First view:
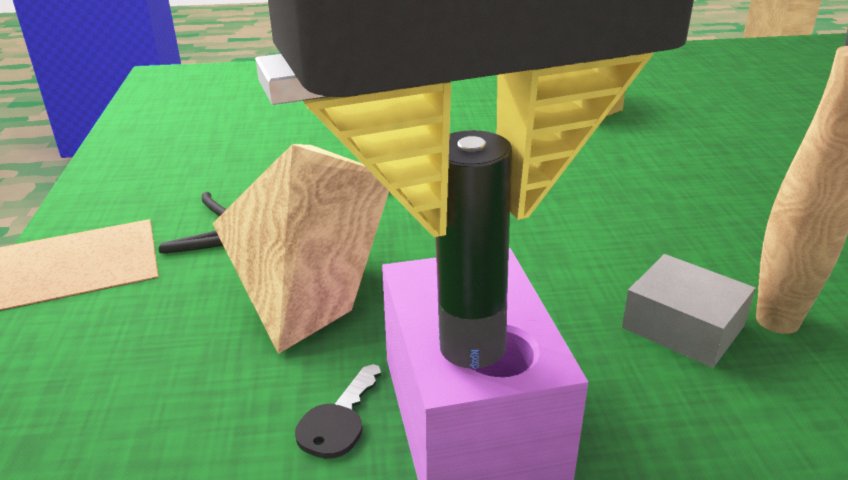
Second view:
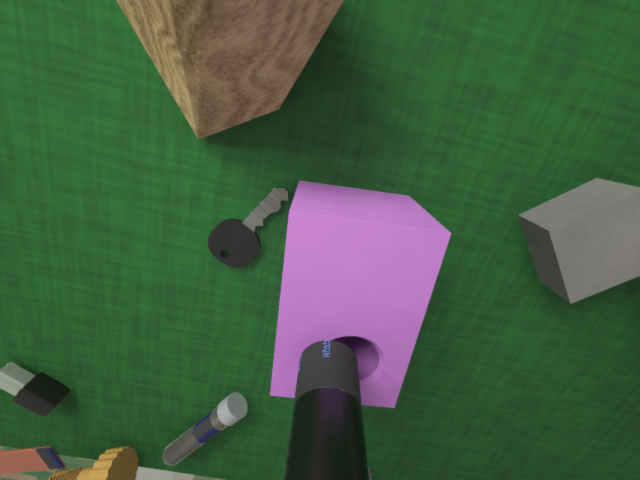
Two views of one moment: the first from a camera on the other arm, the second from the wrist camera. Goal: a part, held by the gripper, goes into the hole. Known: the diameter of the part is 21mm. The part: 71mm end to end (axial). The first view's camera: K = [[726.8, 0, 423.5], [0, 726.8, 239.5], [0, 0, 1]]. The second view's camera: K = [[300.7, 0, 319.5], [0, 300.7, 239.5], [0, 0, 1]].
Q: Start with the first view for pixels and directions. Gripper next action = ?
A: Move the part 8 mm right and 1 mm away from the camera. Then guide it straight in.
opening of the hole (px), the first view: [498, 349]
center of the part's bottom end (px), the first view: [472, 346]
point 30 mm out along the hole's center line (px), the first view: [503, 271]
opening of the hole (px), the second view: [349, 363]
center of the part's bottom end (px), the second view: [328, 362]
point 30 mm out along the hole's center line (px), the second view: [359, 445]
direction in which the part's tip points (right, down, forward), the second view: [0.04, -0.39, 0.92]
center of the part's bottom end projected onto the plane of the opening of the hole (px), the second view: [328, 358]
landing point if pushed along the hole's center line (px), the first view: [472, 350]
